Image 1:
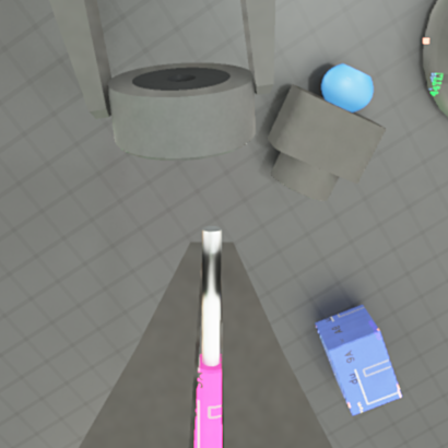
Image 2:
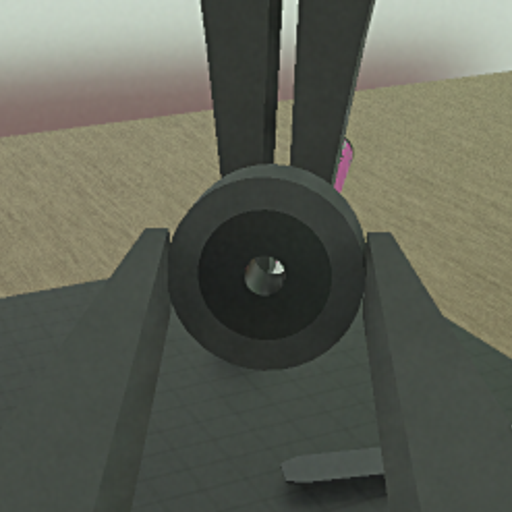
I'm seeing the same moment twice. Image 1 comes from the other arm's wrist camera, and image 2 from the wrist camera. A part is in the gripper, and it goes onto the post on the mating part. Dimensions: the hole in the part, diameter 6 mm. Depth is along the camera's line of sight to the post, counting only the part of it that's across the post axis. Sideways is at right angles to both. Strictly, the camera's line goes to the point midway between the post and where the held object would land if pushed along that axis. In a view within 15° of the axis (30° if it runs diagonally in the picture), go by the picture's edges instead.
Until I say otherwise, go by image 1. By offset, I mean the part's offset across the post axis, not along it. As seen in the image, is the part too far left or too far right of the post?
Too far left
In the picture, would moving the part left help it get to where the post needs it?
No
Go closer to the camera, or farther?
Farther.
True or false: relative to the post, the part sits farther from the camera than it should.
False
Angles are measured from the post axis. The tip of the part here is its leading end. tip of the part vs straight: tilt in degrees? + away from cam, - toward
+8°
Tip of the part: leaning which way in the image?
Right
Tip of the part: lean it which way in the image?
Left
